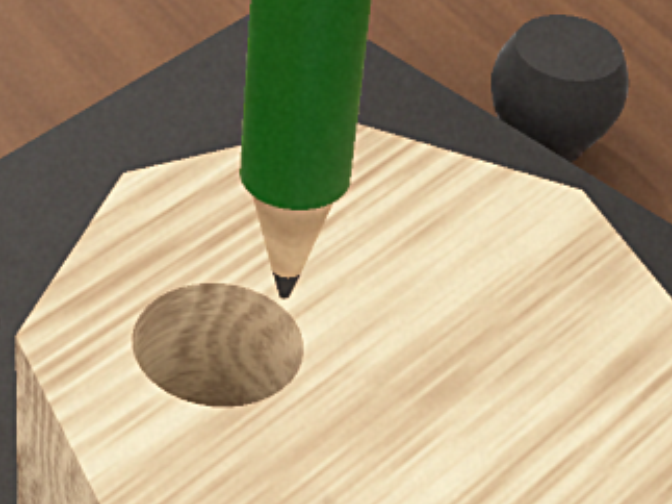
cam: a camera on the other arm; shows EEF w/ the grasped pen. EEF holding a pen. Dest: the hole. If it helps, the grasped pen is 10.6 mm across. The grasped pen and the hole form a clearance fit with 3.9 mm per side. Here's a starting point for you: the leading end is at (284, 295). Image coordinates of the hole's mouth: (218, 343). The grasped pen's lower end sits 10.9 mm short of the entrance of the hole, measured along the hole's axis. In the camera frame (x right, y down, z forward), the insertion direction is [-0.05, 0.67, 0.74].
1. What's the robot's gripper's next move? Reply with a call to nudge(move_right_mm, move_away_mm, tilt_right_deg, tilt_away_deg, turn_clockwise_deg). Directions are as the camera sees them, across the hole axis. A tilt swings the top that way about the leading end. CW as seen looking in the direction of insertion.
nudge(-6.2, 3.0, 2, -3, 0)
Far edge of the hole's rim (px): (226, 283)
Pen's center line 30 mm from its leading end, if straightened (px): (317, 53)
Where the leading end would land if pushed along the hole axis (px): (274, 370)
